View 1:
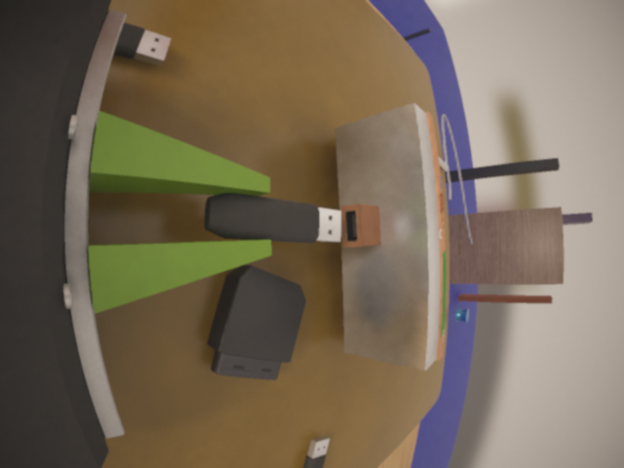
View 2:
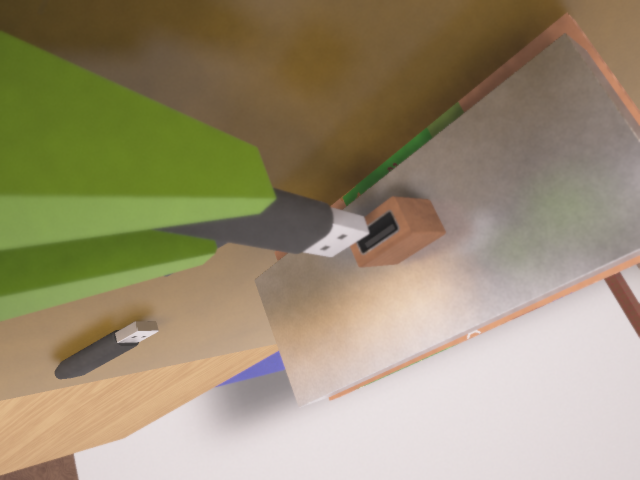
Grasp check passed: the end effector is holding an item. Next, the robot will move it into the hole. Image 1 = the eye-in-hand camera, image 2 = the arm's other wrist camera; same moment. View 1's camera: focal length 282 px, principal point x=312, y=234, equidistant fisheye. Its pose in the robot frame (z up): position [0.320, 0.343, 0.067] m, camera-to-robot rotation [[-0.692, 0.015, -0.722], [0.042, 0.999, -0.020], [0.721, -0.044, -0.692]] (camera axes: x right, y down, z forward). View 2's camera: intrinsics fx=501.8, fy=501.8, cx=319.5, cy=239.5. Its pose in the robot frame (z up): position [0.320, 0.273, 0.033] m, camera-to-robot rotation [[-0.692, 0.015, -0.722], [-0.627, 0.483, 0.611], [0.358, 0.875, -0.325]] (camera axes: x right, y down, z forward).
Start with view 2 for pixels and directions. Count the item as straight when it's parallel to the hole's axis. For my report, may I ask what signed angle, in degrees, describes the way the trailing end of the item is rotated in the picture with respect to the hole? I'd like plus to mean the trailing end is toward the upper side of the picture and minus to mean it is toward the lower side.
+9°
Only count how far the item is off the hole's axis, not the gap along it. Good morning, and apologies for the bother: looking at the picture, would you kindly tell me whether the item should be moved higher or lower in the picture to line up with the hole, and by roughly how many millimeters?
Higher, by 1 mm
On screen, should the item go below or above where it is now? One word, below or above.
above
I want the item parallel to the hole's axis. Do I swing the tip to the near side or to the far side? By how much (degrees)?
0°
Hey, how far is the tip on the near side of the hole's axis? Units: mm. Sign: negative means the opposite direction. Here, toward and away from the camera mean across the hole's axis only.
0
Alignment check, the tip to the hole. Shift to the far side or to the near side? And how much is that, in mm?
0 mm
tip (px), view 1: x=337, y=226
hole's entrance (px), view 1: x=351, y=225
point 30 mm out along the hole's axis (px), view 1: x=300, y=225
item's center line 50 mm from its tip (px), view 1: x=212, y=213
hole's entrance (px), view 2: x=376, y=233
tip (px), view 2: x=347, y=237
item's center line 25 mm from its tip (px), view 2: x=263, y=218
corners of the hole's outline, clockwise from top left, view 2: x=354, y=236, x=390, y=210, x=399, y=229, x=362, y=254
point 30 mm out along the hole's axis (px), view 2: x=284, y=233
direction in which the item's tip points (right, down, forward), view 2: [0.68, 0.14, 0.72]
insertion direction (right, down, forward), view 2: [0.69, -0.01, 0.72]
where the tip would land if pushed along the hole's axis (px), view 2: x=376, y=236
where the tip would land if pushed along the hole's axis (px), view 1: x=353, y=226
